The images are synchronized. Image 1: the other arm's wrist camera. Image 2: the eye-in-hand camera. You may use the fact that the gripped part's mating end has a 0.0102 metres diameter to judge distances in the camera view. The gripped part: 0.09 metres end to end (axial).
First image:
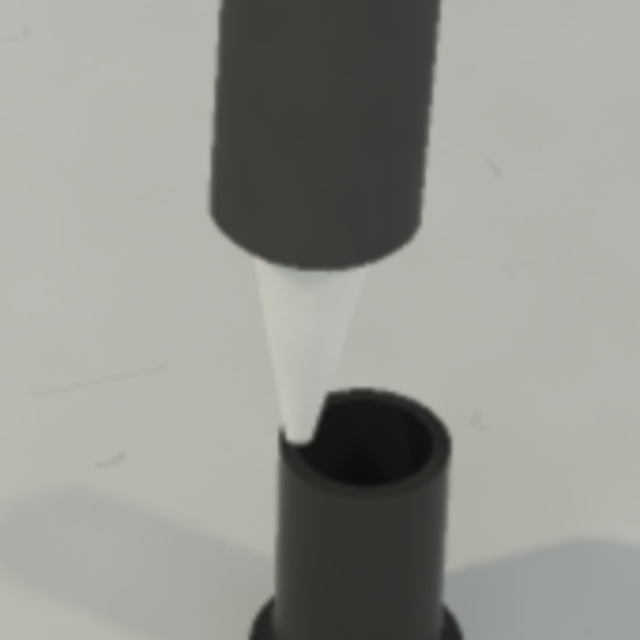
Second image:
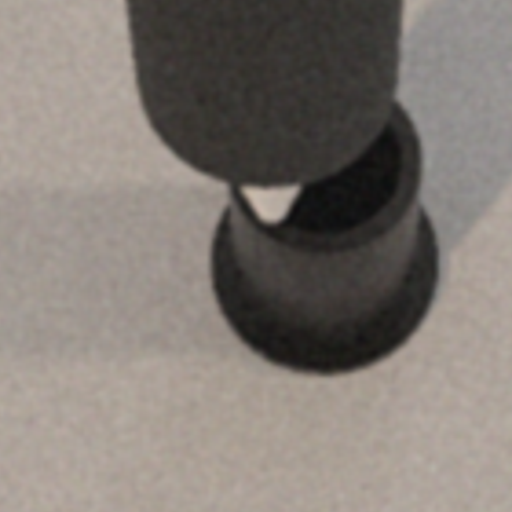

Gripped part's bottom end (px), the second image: (271, 208)
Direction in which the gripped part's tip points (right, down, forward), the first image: [-0.06, 0.88, 0.46]
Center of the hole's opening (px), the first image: (365, 442)
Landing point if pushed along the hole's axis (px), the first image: (298, 456)
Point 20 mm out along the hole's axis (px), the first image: (373, 238)
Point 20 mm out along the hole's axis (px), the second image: (323, 44)
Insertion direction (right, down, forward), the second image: [-0.04, 0.31, 0.95]
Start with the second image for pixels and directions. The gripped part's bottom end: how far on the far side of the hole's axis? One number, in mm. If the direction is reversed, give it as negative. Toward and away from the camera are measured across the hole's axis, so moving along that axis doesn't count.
-4.3
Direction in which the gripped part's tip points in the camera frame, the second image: [-0.05, 0.36, 0.93]
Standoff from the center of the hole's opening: 2.2 mm
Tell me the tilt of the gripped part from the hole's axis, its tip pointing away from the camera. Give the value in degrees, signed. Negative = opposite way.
-3
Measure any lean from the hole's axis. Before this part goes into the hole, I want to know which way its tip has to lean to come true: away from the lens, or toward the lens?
Away from the lens
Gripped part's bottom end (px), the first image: (298, 435)
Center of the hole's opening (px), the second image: (324, 160)
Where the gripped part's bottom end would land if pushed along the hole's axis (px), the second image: (272, 219)
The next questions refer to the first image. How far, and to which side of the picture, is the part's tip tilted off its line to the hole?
2° to the left
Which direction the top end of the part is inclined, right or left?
It is inclined to the right.
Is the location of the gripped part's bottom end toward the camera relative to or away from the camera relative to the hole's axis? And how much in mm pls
2.1 mm toward
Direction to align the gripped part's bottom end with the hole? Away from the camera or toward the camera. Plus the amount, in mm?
2.1 mm away
